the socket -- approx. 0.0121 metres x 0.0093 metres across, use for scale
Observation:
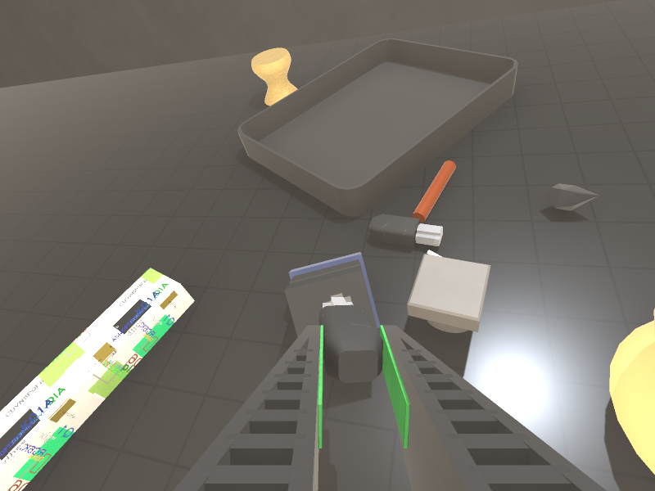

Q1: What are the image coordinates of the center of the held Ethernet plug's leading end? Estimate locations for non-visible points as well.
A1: (337, 310)
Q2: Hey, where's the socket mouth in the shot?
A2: (339, 306)
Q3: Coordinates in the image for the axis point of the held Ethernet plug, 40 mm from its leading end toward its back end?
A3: (354, 355)
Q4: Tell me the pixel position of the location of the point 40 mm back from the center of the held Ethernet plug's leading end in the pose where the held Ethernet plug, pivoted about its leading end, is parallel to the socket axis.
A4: (336, 344)
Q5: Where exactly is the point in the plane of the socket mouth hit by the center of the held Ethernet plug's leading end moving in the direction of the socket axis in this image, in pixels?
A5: (337, 297)
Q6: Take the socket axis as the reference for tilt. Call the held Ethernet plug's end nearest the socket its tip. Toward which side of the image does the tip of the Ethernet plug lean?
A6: Left
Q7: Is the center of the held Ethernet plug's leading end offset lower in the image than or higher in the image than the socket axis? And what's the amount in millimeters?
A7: Higher, 4 mm
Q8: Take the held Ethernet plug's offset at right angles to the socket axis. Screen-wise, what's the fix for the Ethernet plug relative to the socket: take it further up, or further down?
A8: Take it further down on the screen.
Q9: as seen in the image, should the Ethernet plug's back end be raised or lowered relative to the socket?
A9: it should be raised.
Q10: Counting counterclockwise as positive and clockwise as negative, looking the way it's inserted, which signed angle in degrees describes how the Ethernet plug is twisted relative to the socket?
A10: -15.0°
